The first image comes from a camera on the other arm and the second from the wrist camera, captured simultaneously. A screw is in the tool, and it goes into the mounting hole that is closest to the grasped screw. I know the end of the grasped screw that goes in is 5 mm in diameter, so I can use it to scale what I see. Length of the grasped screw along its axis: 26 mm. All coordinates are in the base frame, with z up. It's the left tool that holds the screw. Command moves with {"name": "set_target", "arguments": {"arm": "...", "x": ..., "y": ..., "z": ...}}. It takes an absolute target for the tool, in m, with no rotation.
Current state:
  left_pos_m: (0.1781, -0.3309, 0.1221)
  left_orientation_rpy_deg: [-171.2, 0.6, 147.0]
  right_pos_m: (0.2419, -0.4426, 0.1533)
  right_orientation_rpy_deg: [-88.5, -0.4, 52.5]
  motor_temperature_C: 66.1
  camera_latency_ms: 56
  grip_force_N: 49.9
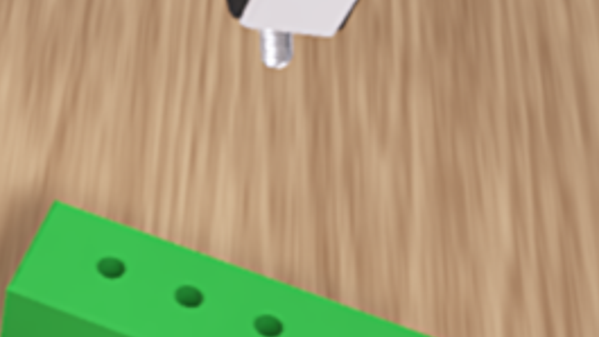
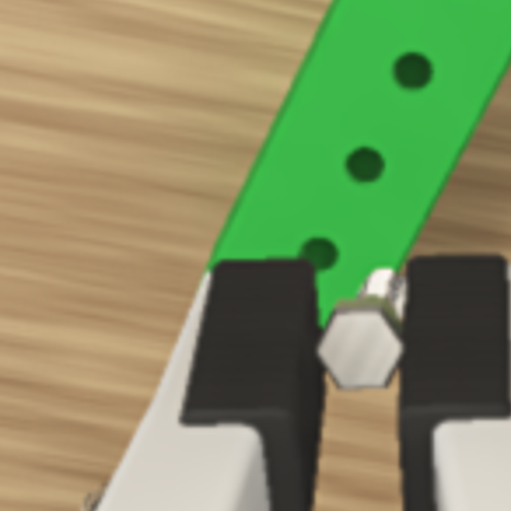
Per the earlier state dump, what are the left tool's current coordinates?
(0.1781, -0.3309, 0.1221)
